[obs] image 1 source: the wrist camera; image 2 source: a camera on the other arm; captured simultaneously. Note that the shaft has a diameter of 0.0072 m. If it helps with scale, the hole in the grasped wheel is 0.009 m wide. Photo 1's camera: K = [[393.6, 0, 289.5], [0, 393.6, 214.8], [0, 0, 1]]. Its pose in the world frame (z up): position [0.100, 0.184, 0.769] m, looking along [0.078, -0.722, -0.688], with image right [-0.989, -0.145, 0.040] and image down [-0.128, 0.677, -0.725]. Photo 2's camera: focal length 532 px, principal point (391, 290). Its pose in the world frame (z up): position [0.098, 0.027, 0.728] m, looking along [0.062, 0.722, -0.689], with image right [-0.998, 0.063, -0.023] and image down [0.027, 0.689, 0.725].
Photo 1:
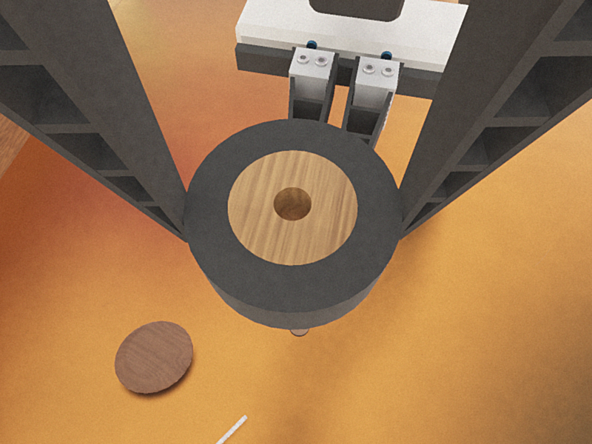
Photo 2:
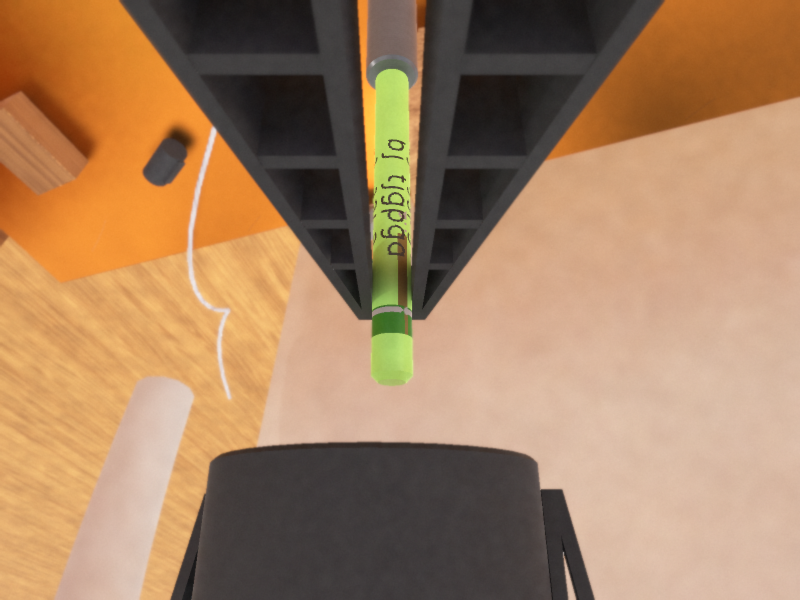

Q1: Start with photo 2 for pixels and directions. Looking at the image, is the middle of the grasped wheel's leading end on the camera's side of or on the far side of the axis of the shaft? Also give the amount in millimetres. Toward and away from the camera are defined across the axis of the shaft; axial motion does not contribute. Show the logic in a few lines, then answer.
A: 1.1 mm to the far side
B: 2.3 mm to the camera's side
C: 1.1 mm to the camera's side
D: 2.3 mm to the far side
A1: Photo 2: leading end at (375, 462), shaft at (391, 382)
Photo 1: leading end at (292, 236), shaft at (302, 251)
Let g be the gap along the axis, d the offset away from photo 2's camera, and s the offset to the right in photo 2
s ≈ -2.7 mm
In photo 2 it looks 12.9 mm out along the axis: 0.97 g + 0.24 d = 12.9
In photo 1 it looks 4.1 mm out along the axis: 0.36 g - 0.92 d - 0.16 s = 4.1
Solving: g = 13.0 mm, d = 1.1 mm
=> A
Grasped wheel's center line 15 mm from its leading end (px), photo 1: (292, 212)
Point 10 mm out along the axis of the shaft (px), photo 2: (391, 443)
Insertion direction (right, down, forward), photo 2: [0.00, -0.92, 0.40]
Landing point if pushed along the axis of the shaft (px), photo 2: (376, 384)
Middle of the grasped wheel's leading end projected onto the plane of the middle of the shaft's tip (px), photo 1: (293, 253)

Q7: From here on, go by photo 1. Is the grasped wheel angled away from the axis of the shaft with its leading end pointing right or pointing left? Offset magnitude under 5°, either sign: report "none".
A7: none
